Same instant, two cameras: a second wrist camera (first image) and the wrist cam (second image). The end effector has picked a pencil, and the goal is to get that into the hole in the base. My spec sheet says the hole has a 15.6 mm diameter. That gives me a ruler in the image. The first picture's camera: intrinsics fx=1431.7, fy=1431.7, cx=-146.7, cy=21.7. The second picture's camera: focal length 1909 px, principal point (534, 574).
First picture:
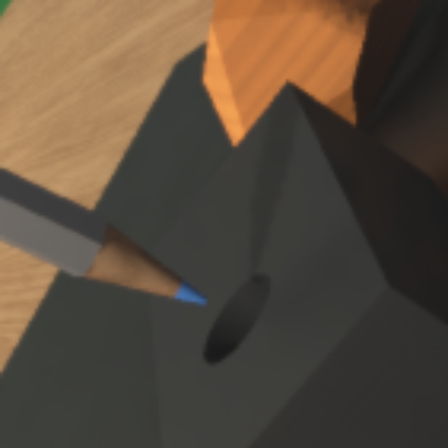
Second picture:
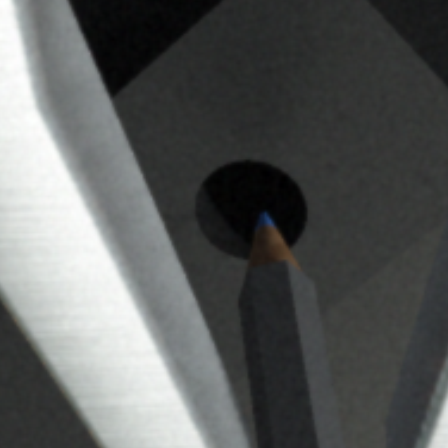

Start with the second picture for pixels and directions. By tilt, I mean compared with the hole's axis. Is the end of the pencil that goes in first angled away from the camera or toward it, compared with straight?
toward
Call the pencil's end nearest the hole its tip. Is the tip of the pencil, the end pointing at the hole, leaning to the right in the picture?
No
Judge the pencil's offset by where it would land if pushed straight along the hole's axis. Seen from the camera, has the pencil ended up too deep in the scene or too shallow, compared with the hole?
Too shallow
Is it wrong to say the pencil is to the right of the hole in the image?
No
